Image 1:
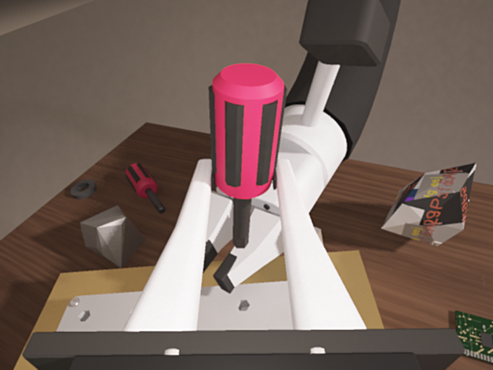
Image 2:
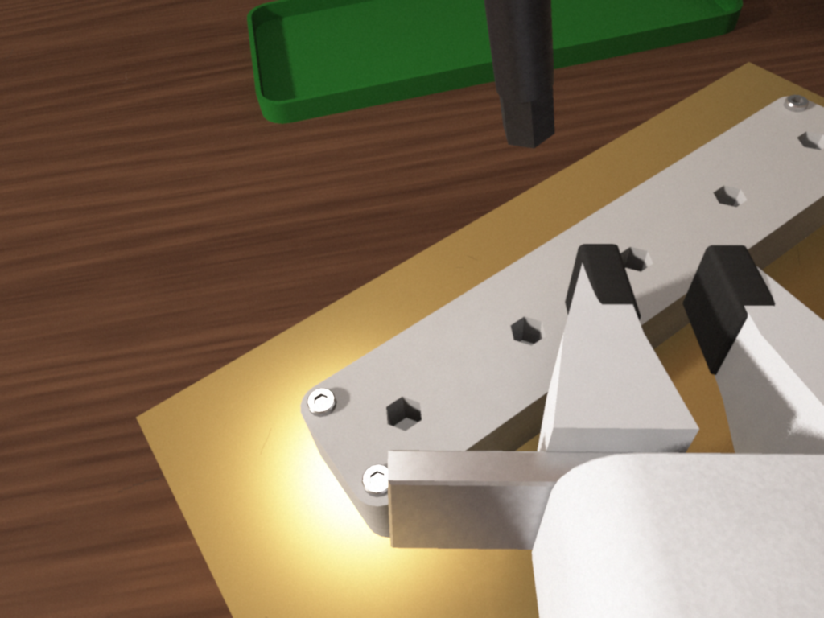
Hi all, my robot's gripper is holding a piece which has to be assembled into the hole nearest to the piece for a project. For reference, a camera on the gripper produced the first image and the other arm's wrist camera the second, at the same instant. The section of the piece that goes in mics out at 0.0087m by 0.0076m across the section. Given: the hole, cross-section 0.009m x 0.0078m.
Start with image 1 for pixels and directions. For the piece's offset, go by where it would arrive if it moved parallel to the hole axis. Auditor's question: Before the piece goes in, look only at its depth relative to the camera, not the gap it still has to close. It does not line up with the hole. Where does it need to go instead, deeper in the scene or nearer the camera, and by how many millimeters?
Nearer the camera, 1 mm

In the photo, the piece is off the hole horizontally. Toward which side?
The right side

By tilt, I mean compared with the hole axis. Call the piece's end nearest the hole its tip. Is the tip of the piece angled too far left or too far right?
Too far left

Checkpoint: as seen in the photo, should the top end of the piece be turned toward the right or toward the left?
left

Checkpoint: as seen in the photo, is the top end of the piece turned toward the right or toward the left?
right
